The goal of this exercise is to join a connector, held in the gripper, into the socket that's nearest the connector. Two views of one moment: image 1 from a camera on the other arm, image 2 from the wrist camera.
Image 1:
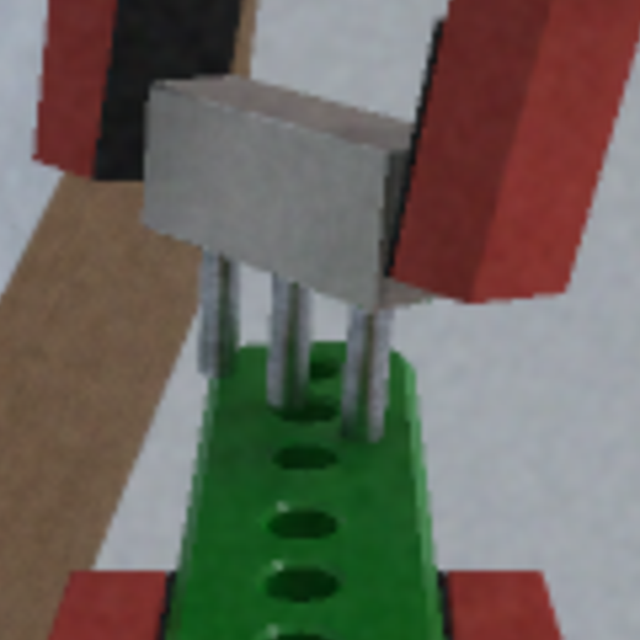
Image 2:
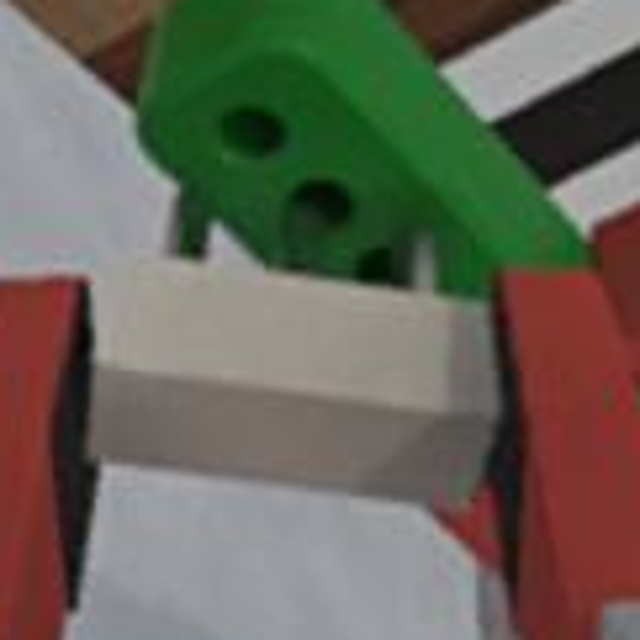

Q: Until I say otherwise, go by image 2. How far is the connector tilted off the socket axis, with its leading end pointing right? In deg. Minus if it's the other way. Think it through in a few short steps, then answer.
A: Leading end at (303, 222)
30 mm back along its center line: (289, 421)
If it were straight, that would be at (281, 439)
The difference has a component of 6.1 px right
At about 10.69 px/mm, that's 6.1 / 10.69 = 0.6 mm
Its tail end leans asin(0.6 / 30) = 1° that way, so its leading end points left
Answer: -1

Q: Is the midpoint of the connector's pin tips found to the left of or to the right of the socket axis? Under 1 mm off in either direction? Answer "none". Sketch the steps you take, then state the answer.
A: Leading end at (303, 222), socket at (321, 208)
Gap along the axis ≈ 0.8 mm
Pushed straight in, it lands at (304, 217)
Its miss has a component of 16.1 px left
Scale that way ≈ 9.36 px/mm
Offset = 16.1 / 9.36 = 1.7 mm
Answer: Left

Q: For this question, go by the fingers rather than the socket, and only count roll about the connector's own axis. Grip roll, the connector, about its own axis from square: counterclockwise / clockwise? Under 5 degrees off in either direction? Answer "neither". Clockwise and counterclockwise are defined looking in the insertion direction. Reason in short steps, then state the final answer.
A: Across its leading end, its midline runs from (172, 202) to (433, 241)
Square in the fingers, that would run from (171, 219) to (436, 224)
So it's rolled about 9° clockwise
Answer: Clockwise

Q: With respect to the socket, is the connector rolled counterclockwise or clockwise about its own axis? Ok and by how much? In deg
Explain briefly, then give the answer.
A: Across its leading end, its midline runs from (172, 202) to (433, 241)
Matched to the socket, that would run from (219, 134) to (381, 303)
So it's rolled about 44° counterclockwise
Answer: Counterclockwise, 44 degrees

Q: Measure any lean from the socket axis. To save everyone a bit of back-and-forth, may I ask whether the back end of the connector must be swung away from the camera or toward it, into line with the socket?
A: Away

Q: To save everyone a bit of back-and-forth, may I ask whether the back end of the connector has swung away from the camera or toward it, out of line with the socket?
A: Toward

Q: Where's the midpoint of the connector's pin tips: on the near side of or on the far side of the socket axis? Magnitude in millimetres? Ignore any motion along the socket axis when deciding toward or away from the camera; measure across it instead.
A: Far side, 1.5 mm
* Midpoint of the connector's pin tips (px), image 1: (286, 401)
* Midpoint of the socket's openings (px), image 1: (306, 407)
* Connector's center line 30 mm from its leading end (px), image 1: (303, 133)
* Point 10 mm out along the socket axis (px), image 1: (306, 324)
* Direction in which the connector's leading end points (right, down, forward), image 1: [-0.07, 0.90, 0.42]
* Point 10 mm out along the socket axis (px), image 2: (315, 274)
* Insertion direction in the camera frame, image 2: [0.06, -0.69, 0.72]
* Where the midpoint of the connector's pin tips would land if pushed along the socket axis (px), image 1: (286, 407)

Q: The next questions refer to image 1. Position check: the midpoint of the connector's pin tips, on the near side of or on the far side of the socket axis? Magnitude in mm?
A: Far side, 0.1 mm
